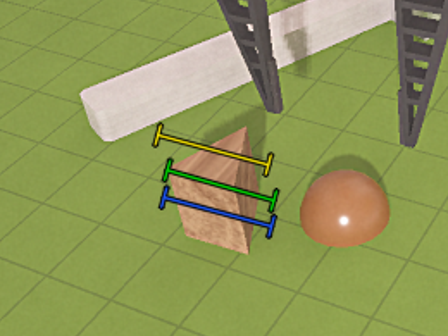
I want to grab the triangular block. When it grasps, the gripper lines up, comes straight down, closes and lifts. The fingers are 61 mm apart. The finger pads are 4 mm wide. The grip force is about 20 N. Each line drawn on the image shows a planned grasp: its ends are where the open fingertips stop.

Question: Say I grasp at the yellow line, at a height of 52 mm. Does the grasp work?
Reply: No
